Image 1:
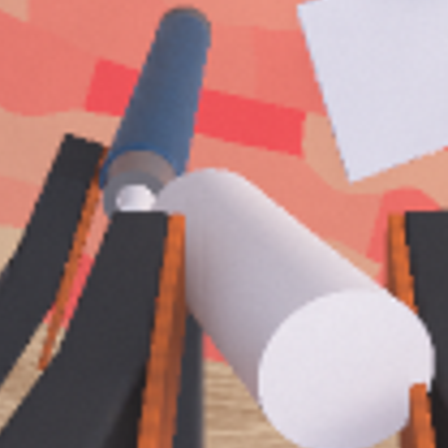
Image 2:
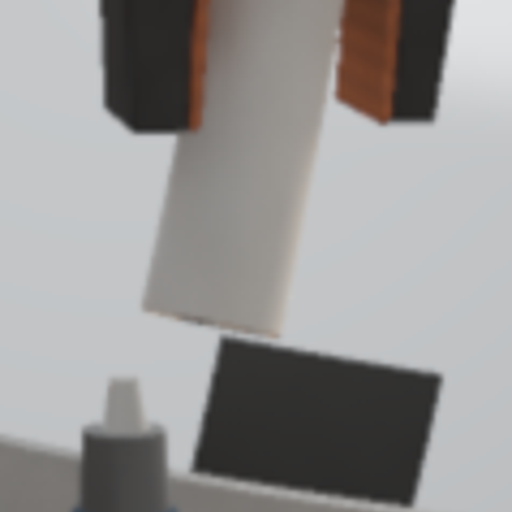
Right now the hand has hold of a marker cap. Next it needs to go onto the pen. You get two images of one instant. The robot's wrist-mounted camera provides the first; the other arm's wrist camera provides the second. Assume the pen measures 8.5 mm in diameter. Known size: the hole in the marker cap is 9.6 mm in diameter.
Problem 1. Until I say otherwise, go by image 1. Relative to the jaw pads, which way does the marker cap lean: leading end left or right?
left
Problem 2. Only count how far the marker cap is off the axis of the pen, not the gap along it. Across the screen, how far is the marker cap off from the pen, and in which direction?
8.2 mm to the right
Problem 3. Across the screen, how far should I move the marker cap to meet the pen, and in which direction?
8.2 mm to the left
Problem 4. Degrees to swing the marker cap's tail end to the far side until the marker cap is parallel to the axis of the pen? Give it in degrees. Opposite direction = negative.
7
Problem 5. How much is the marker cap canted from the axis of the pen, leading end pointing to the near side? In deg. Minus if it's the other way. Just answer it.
-7
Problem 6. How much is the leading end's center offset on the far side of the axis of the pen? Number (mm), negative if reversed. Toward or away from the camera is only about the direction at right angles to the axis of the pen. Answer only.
-1.7
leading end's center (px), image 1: (208, 227)
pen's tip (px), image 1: (132, 215)
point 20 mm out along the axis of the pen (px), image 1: (113, 278)
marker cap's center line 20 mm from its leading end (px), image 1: (254, 277)
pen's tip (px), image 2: (124, 376)
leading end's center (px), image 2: (210, 325)
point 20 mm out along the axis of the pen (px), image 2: (123, 157)
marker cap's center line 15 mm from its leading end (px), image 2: (242, 168)
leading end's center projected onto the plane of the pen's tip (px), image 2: (210, 371)
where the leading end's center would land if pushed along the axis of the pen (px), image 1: (209, 215)
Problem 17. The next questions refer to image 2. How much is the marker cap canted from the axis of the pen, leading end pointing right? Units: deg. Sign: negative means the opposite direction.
-12
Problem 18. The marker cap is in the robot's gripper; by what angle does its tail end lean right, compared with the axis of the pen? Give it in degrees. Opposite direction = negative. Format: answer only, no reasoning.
12
